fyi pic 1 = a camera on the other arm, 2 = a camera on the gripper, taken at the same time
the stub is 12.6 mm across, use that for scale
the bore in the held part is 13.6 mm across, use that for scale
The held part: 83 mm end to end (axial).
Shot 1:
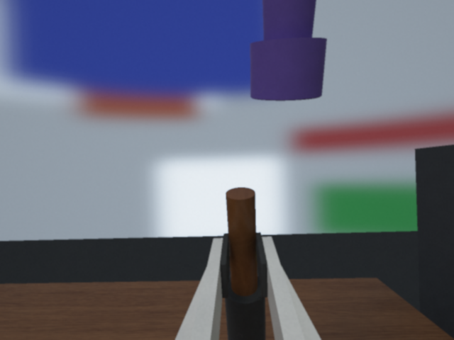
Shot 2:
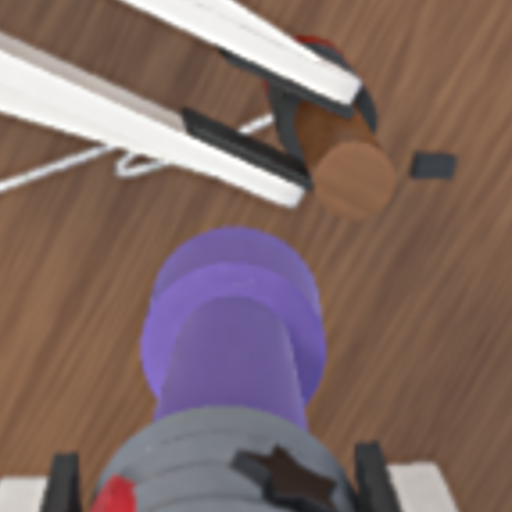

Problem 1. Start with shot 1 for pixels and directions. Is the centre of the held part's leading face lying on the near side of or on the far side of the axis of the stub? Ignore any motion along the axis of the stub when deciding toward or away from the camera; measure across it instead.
near side

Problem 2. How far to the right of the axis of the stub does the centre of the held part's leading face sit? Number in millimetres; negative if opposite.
16.4
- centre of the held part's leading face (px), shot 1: (285, 96)
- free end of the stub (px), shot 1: (240, 192)
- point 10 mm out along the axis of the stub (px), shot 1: (239, 170)
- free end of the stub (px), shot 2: (354, 181)
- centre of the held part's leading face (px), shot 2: (235, 307)
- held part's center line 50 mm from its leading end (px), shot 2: (227, 487)
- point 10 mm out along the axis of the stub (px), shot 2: (361, 197)
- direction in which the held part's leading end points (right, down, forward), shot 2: [0.06, -0.19, 0.98]
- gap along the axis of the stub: 39.0 mm
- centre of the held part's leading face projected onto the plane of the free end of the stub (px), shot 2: (229, 226)
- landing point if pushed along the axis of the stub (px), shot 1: (283, 207)

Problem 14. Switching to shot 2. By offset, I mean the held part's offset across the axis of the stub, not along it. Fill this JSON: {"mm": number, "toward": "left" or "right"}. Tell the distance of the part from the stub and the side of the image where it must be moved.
{"mm": 20.7, "toward": "right"}
